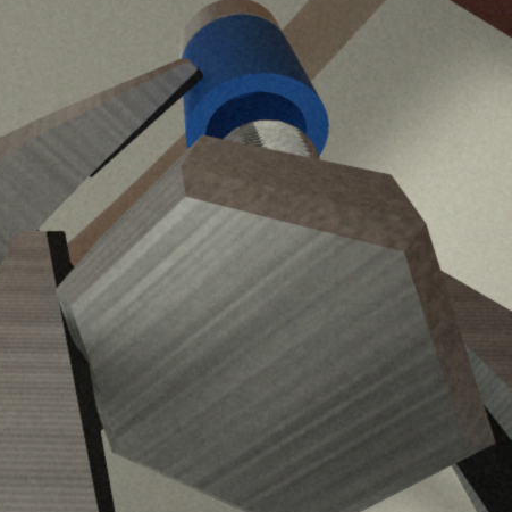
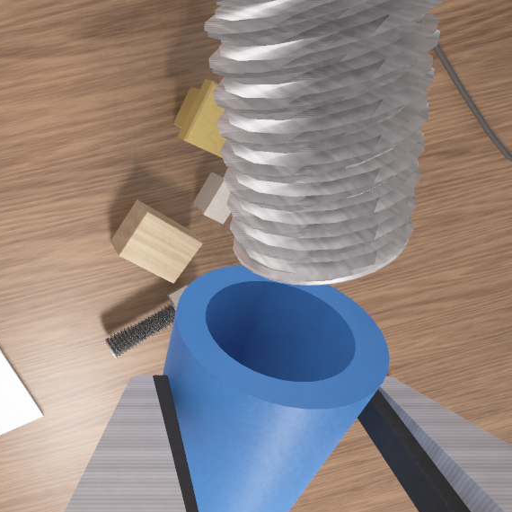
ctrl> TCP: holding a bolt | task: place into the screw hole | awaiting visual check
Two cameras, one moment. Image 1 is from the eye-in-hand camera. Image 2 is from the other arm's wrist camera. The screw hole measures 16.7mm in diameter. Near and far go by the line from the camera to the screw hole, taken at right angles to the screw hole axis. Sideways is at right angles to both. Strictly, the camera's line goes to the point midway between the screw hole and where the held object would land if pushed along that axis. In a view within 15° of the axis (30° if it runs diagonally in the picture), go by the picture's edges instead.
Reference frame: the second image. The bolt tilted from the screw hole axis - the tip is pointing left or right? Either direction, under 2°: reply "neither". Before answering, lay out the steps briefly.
Tip at (315, 239)
10 mm back along its center line: (315, 142)
If it were straight, that would be at (357, 139)
The difference has a component of 39.0 px left
At about 12.6 px/mm, that's 39.0 / 12.6 = 3.1 mm
Its rear end leans asin(3.1 / 10) = 18° that way, so its tip points right
Final answer: Right
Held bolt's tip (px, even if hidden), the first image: (265, 165)
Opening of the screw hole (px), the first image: (254, 134)
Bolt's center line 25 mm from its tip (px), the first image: (261, 206)
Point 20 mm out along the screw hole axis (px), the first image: (271, 191)
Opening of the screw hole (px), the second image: (278, 325)
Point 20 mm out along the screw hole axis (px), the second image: (349, 160)
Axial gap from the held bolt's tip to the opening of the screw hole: 11.7 mm
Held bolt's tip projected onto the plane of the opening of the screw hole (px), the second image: (278, 324)
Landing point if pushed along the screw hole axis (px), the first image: (256, 134)
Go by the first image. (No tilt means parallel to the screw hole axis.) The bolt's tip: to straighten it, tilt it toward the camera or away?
Toward, by 19°.
